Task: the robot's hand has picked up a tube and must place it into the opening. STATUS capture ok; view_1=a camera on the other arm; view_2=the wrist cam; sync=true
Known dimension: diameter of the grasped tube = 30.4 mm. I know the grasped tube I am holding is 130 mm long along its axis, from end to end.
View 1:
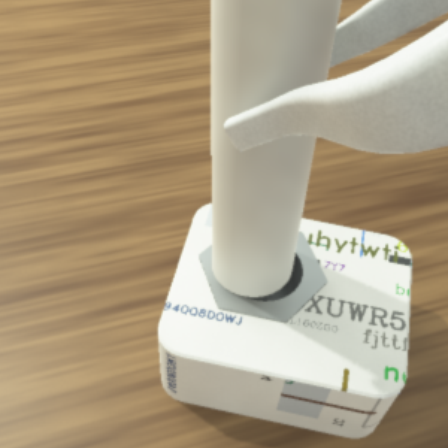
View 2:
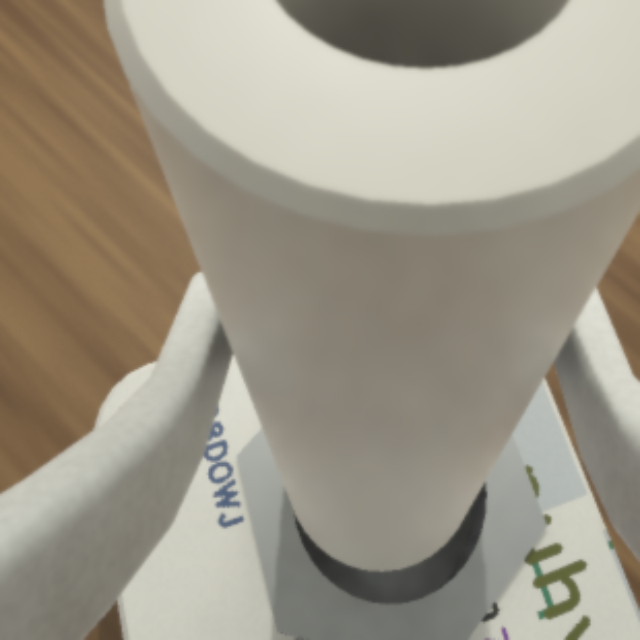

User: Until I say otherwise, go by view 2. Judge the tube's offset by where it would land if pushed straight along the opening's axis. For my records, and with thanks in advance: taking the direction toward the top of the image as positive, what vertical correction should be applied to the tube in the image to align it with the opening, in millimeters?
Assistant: -4.0 mm

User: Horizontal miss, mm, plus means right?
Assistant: -1.5 mm

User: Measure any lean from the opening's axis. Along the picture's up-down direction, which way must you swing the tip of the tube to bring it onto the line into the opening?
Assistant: Upward
